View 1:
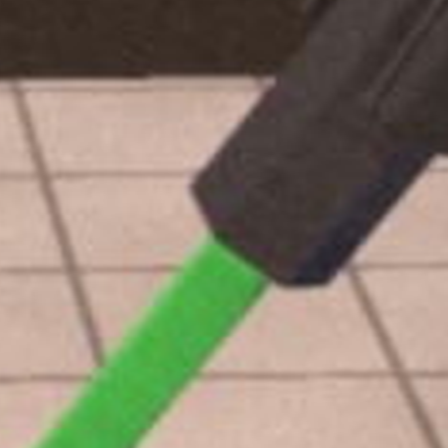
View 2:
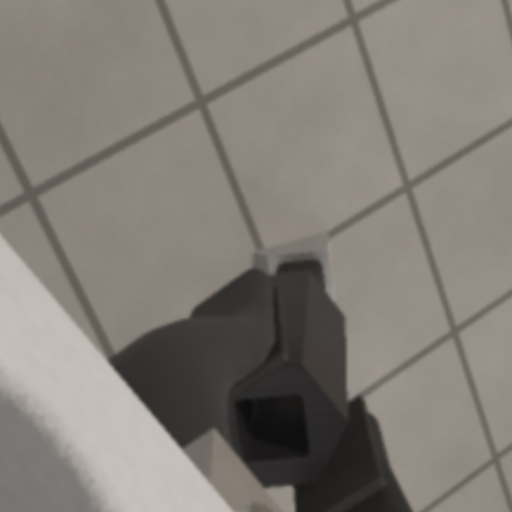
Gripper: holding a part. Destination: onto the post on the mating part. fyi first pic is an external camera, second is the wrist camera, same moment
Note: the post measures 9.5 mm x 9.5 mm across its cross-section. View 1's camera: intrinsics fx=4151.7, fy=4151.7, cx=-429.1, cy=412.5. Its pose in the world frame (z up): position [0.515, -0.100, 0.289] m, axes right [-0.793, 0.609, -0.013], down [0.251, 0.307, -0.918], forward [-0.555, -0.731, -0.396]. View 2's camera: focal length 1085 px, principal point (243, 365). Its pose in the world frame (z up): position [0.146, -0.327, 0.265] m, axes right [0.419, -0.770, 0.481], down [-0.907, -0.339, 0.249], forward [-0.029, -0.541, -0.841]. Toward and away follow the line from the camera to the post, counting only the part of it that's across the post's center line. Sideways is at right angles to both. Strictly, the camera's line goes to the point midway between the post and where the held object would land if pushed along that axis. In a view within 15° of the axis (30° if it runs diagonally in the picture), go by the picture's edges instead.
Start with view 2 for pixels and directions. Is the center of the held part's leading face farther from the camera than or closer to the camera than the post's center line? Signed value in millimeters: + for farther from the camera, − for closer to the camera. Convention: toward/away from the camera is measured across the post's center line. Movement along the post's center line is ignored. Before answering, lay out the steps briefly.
View 2: leading end at (286, 322), post at (287, 417)
View 1: leading end at (255, 238), post at (244, 253)
Let g be the gap along the axis, d the offset away from view 2's camera, and s the offset to the right in view 2
s ≈ -2.3 mm
In view 2 it looks -17.2 mm out along the axis: 0.41 g + 0.91 d + 0.01 s = -17.2
In view 1 it looks 2.3 mm out along the axis: 0.94 g + 0.35 d + 0.03 s = 2.3
Solving: g = 11.5 mm, d = -24.0 mm
So: -24.0
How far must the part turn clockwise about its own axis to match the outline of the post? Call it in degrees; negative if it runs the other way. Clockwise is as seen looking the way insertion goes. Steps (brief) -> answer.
Across its leading end, its midline runs from (231, 328) to (342, 316)
Matched to the post, that would run from (231, 328) to (342, 316)
So it's rolled about 0°
So: 0
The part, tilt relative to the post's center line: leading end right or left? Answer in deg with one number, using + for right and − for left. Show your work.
Leading end at (286, 322)
30 mm back along its center line: (277, 385)
If it were straight, that would be at (277, 385)
The difference has a component of 0.0 px left
At about 6.38 px/mm, that's 0.0 / 6.38 = 0.0 mm
Its rear end leans asin(0.0 / 30) = 0° that way
So: 0
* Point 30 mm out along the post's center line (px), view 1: (383, 83)
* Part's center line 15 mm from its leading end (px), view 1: (328, 150)
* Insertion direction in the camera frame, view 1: [-0.53, 0.71, 0.46]
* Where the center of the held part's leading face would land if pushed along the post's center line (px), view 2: (288, 303)
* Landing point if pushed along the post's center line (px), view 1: (202, 303)
